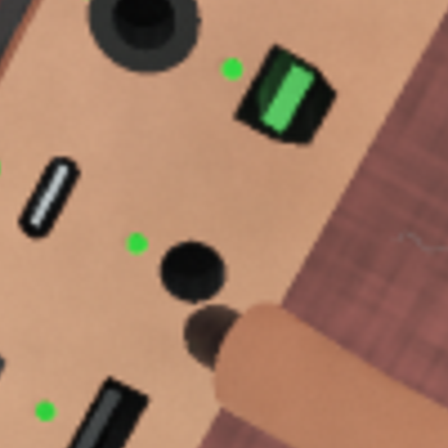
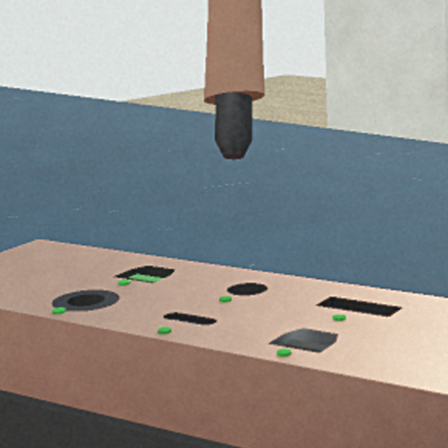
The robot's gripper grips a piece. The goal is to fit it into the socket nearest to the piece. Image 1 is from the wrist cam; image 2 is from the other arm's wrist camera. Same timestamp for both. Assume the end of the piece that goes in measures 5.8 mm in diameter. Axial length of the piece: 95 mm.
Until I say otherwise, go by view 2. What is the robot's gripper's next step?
Tilt the piece's rear end 2.9° to the left and 25.3° nearer to the camera, pivoting on its leading end. Shift the piece 1 mm to the right. Then guide it straight in.
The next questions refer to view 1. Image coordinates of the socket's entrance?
(193, 272)
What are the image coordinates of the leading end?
(200, 326)
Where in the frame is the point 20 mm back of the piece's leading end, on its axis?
(308, 392)
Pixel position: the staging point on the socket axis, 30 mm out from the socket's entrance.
(203, 369)
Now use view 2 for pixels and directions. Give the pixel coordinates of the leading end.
(233, 157)
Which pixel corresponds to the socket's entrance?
(247, 289)
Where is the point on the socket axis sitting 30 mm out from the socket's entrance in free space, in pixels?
(239, 101)
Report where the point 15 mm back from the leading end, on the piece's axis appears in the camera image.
(234, 65)
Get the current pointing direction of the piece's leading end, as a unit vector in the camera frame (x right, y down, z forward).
[0.01, 0.97, -0.26]
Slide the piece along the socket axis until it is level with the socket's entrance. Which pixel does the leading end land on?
(239, 289)
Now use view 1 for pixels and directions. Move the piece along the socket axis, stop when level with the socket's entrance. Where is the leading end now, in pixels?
(193, 260)
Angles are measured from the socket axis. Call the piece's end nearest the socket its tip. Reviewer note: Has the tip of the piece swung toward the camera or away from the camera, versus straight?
The tip has swung 2.6° toward the camera.
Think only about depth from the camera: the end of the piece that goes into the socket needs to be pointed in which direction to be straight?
Away from the camera
